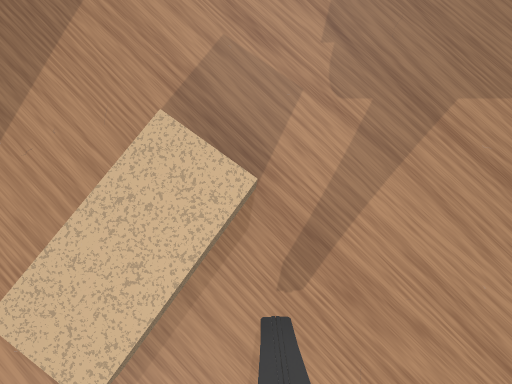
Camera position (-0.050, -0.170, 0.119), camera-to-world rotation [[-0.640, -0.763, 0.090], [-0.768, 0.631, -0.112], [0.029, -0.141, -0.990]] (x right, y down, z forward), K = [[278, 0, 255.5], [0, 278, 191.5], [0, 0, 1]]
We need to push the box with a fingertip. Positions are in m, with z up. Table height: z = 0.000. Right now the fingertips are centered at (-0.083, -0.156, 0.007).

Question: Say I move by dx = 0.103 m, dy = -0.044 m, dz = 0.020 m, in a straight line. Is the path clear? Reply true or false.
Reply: false
